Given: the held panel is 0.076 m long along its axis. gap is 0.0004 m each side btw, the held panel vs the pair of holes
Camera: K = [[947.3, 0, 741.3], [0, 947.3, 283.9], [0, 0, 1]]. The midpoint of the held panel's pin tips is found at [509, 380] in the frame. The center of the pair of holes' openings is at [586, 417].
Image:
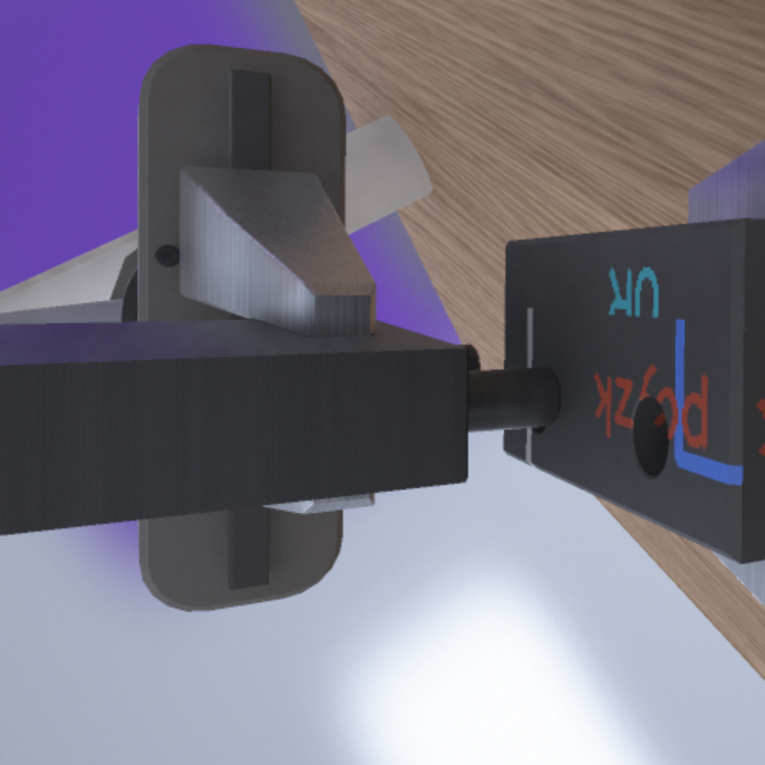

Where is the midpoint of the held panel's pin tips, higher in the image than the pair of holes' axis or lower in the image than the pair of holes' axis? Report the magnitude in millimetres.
Higher, 5.6 mm

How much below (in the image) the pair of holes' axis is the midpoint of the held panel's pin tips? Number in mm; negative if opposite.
-5.6

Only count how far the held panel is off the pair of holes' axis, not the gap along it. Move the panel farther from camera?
No

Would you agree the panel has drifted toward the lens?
No

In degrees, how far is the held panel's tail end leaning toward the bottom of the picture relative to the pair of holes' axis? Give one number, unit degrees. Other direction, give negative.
0
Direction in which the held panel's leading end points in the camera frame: [0.84, 0.00, 0.54]
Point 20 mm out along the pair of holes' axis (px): [425, 428]
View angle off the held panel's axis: 71 deg

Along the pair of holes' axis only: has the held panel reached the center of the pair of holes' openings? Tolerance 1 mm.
Yes
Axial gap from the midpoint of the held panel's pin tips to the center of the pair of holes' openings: 0.2 mm
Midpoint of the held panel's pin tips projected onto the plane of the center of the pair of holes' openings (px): [510, 380]
